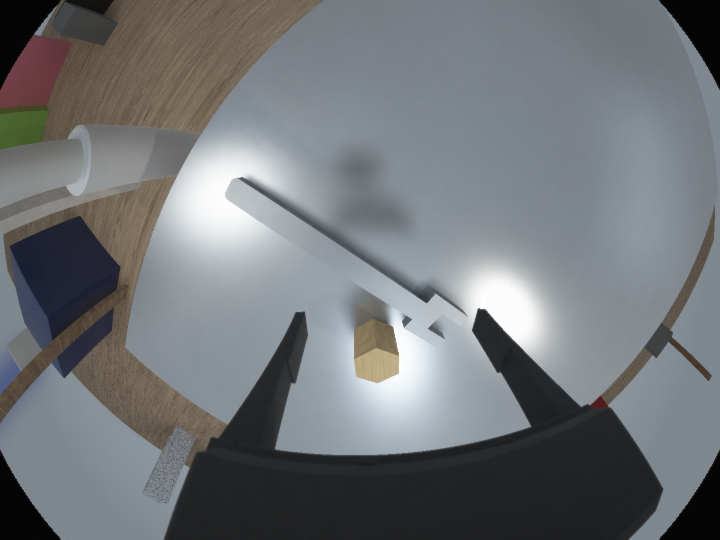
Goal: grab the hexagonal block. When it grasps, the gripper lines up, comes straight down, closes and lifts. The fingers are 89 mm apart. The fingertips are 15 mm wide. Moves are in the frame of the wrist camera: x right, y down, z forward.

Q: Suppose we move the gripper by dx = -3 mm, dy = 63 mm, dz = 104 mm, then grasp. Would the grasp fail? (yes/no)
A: no

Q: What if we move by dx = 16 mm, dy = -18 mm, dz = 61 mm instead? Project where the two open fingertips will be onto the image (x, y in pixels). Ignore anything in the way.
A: (345, 282) and (460, 281)

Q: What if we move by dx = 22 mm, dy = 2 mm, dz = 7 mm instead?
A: (350, 325) and (500, 318)
